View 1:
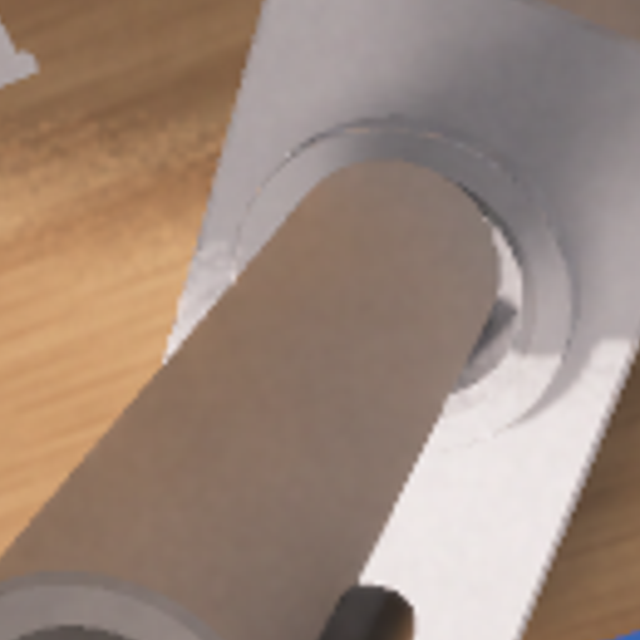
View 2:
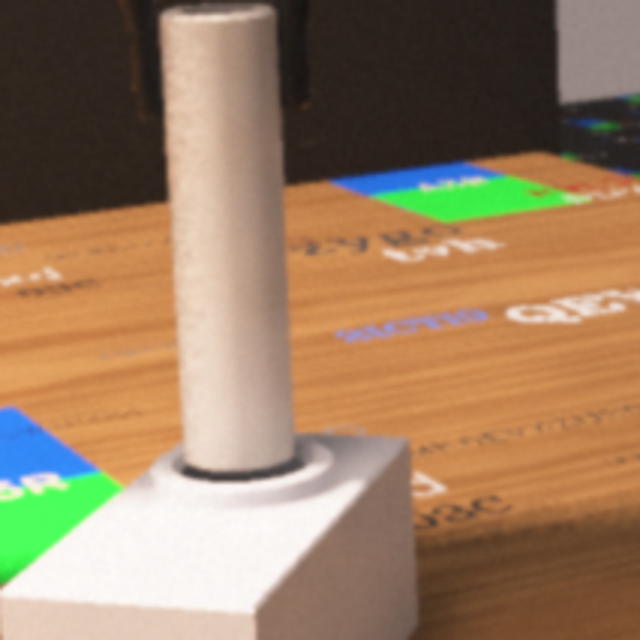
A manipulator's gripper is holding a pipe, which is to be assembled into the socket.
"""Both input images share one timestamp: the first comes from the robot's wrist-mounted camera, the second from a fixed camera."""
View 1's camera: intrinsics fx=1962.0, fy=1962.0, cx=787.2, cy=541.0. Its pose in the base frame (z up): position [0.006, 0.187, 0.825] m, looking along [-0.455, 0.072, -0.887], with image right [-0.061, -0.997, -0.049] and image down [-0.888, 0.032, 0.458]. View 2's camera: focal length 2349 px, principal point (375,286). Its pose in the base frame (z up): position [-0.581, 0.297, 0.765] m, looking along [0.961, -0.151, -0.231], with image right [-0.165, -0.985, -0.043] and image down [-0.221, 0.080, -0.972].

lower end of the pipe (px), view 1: (394,263)
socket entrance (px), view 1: (402,296)
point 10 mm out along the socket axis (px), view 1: (382,326)
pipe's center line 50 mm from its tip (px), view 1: (281,437)
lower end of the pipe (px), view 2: (239,453)
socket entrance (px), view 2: (242,461)
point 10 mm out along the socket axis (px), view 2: (240,419)
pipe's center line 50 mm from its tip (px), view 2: (229,240)
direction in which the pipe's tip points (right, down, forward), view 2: [0.03, 0.97, 0.23]
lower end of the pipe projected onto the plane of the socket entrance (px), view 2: (239,455)
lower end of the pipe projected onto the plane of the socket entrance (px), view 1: (395,261)
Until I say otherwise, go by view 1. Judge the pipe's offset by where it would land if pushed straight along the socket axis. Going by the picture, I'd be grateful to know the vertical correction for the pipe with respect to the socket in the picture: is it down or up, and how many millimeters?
Down, 4 mm
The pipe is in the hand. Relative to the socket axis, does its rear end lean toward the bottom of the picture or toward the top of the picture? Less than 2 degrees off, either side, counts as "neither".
neither
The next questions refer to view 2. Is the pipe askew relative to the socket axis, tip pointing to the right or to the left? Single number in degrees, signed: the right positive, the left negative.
-1
